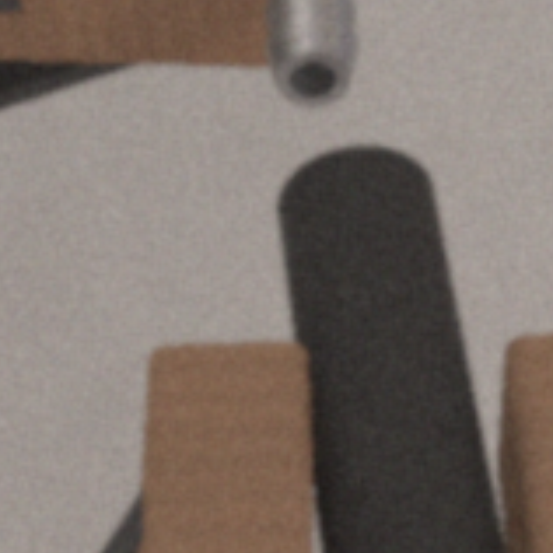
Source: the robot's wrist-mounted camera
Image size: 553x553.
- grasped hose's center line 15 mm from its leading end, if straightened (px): (364, 379)
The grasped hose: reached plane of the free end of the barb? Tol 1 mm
no
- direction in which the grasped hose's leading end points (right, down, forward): [-0.12, -0.79, 0.60]
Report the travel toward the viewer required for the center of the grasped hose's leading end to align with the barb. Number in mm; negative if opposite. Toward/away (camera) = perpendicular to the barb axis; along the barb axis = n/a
2.0
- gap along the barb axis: 9.3 mm
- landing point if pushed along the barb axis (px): (350, 100)
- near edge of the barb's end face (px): (311, 51)
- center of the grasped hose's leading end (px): (355, 199)
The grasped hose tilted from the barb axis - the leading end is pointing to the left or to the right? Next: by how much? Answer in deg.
left, 5°
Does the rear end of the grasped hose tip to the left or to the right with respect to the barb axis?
right
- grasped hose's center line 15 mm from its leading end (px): (384, 376)
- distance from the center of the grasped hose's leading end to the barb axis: 3.2 mm
